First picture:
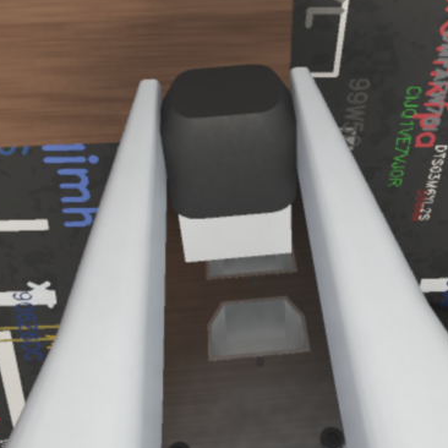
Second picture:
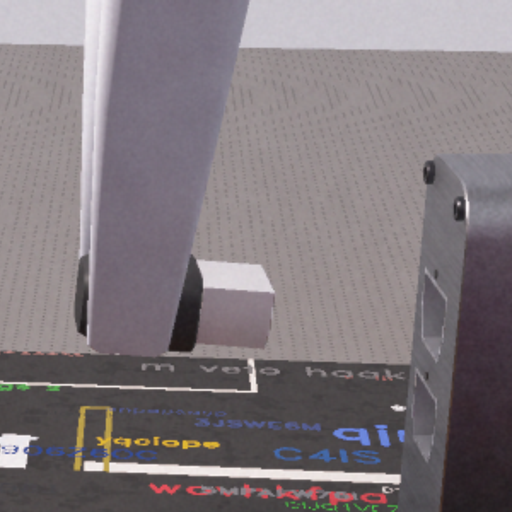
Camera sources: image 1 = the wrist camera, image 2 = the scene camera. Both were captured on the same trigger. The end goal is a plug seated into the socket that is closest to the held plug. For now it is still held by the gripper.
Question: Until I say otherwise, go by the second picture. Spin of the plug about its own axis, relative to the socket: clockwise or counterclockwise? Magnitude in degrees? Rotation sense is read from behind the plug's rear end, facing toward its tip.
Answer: 0.0°
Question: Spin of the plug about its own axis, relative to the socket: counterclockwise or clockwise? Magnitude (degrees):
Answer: 0.0°
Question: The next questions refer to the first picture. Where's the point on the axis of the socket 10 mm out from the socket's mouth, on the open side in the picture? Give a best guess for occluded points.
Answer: (255, 301)
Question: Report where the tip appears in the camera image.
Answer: (236, 231)
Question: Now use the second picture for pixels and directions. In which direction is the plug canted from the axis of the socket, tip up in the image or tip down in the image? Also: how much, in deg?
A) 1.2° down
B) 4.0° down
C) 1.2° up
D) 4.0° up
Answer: B
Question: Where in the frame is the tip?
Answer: (264, 308)
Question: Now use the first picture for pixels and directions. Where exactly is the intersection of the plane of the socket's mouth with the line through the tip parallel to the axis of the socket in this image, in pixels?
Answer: (244, 337)
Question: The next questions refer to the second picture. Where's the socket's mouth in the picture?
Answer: (432, 317)
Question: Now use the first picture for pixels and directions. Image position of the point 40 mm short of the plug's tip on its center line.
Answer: (226, 97)
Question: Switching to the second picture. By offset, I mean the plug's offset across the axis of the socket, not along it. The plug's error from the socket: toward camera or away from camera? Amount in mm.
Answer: Toward camera, 4 mm.
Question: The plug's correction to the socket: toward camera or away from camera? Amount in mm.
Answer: Away from camera, 4 mm.
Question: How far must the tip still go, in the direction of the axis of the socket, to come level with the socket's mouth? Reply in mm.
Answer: 38 mm
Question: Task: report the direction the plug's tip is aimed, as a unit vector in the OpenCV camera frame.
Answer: [1.00, 0.08, -0.03]
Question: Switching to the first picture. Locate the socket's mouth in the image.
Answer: (256, 326)
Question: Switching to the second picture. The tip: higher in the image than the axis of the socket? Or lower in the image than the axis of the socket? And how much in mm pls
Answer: higher, 2 mm
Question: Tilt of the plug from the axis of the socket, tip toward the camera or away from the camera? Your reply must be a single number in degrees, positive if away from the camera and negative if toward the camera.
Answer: 1.4
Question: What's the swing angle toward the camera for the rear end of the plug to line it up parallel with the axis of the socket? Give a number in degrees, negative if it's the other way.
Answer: -1.4
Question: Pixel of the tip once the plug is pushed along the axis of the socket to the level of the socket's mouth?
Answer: (436, 309)
